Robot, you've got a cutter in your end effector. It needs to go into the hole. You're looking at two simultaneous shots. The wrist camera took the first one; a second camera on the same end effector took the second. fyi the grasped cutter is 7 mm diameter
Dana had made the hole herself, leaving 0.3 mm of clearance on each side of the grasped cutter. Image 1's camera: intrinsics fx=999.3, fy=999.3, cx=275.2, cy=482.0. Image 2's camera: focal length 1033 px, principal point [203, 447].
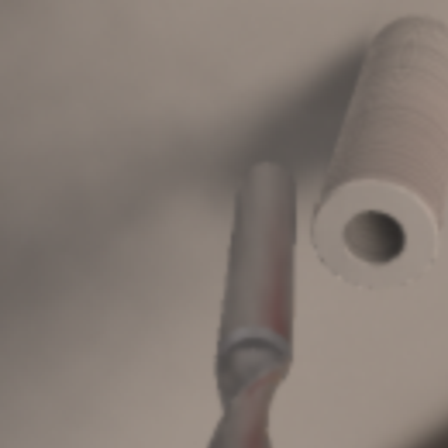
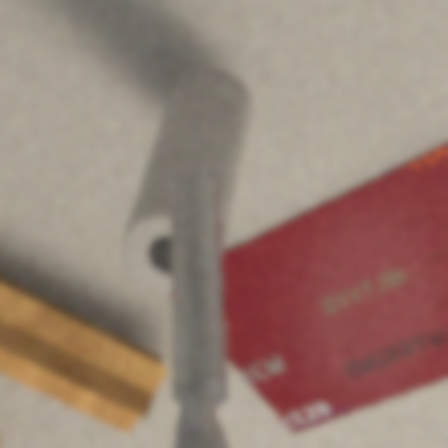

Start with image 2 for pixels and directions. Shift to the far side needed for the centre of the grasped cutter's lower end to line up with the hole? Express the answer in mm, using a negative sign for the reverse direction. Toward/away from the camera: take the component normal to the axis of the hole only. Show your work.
Image 2: leading end at [195, 188], hole at [170, 256]
Image 1: leading end at [267, 188], hole at [373, 239]
Let g be the gap along the axis, d the offset away from image 2's camera, and s the offset to the right in image 2
s ≈ 1.0 mm
In image 2 it looks -10.4 mm out along the axis: 0.64 g + 0.77 d = -10.4
In image 1 it looks -13.7 mm across the axis (right is positive): 0.98 d + 0.21 s = -13.7
Solving: g = 0.8 mm, d = -14.2 mm
Answer: 14.2
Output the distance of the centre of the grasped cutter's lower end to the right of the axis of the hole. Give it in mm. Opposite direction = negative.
1.0
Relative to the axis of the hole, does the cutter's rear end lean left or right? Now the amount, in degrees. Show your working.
Leading end at [195, 188]
30 mm back along its center line: [199, 355]
If it were straight, that would be at [159, 327]
The difference has a component of 46.9 px right
At about 7.76 px/mm, that's 46.9 / 7.76 = 6.0 mm
Its rear end leans asin(6.0 / 30) = 12° that way, so its leading end points left
Answer: 12° right
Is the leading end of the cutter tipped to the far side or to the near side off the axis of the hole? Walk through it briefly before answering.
Leading end at [195, 188]
30 mm back along its center line: [199, 355]
If it were straight, that would be at [159, 327]
The difference has a component of 20.7 px to the far side
At about 5.57 px/mm, that's 20.7 / 5.57 = 3.7 mm
Its rear end leans asin(3.7 / 30) = 7° that way, so its leading end points to the near side
Answer: Near side
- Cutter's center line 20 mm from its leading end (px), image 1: [261, 271]
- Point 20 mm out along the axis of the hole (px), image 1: [346, 345]
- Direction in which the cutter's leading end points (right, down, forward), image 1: [0.03, -0.65, 0.76]
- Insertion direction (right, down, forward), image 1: [0.21, -0.74, 0.64]
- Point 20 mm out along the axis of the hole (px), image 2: [147, 344]
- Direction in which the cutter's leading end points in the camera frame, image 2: [-0.02, -0.86, 0.52]
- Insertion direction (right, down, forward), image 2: [0.15, -0.75, 0.64]
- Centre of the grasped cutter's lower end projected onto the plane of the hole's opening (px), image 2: [196, 185]
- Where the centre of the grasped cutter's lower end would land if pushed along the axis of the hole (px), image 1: [268, 185]
